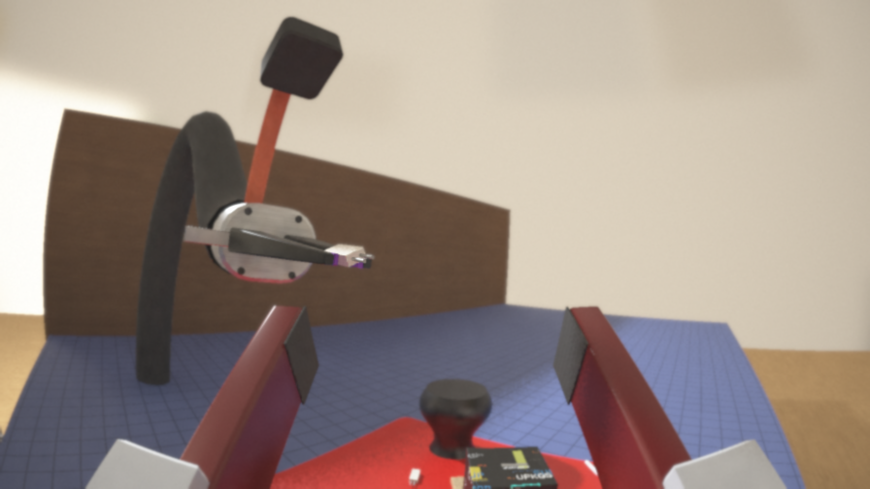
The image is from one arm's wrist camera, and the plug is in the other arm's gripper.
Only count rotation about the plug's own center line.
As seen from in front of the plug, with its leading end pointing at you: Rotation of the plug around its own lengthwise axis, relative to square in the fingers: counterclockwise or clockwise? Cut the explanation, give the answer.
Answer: counterclockwise
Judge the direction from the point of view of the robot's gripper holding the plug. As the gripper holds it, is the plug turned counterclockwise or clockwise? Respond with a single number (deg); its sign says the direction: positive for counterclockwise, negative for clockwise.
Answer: -27
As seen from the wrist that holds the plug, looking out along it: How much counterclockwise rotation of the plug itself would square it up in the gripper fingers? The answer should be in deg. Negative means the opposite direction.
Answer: +27
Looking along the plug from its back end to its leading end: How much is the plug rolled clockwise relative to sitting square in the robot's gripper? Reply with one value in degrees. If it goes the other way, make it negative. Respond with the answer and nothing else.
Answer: +27
